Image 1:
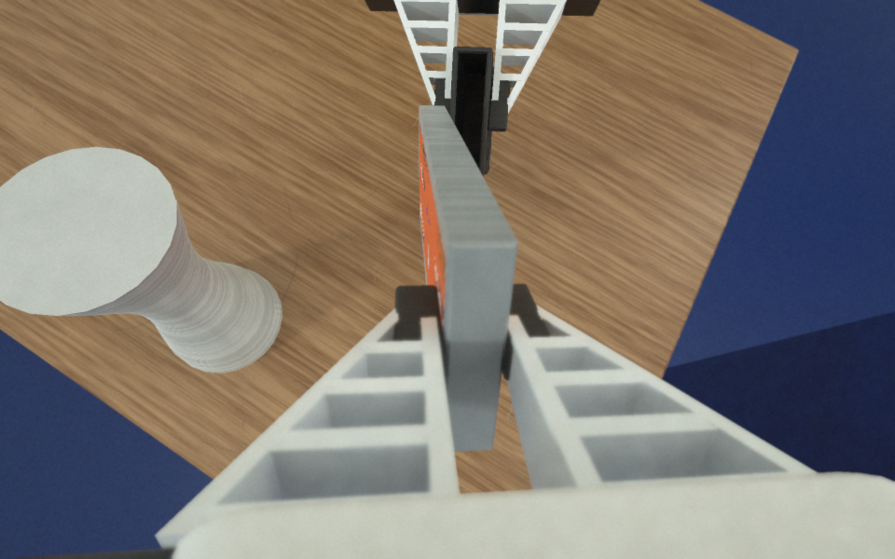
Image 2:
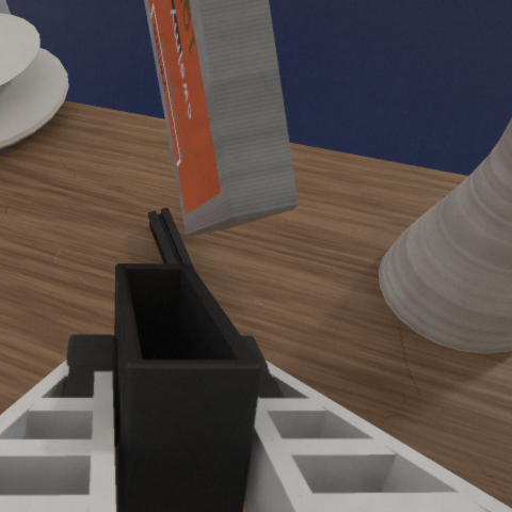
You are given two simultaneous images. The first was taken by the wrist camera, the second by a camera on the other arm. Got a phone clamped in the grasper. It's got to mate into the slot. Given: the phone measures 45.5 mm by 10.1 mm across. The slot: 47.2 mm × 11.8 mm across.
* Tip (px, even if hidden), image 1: [431, 162]
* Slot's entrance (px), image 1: [468, 114]
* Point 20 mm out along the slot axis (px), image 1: [465, 110]
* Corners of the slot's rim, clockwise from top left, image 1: [458, 52], [487, 53], [478, 172], [452, 170]
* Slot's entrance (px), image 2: [168, 299]
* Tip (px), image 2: [229, 226]
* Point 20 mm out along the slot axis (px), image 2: [175, 171]
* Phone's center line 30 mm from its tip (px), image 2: [203, 68]
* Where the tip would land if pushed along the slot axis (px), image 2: [225, 270]
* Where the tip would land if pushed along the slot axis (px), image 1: [434, 162]

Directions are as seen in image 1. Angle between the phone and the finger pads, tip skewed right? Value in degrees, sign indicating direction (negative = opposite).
0

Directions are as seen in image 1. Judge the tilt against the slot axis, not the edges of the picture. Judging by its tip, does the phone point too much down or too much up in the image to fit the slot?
up

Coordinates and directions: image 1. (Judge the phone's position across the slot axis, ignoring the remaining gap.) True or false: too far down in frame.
True

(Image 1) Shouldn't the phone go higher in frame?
Yes

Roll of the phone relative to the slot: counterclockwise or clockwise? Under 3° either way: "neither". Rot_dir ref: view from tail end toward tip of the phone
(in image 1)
neither

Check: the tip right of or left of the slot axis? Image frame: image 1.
Left

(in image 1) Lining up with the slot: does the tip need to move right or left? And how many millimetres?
Right, 15.2 mm

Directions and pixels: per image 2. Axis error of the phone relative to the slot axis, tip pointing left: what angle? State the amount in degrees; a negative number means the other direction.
-14

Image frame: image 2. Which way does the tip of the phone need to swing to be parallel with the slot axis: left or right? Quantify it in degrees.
Left, 14°

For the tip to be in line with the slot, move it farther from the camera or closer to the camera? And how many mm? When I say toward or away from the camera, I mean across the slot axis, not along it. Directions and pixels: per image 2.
Closer, 22.7 mm

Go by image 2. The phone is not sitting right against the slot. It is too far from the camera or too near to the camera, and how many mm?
Too far from the camera, by 22.7 mm.

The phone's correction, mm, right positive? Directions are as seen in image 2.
-9.8 mm

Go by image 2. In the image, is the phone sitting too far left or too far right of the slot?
Right
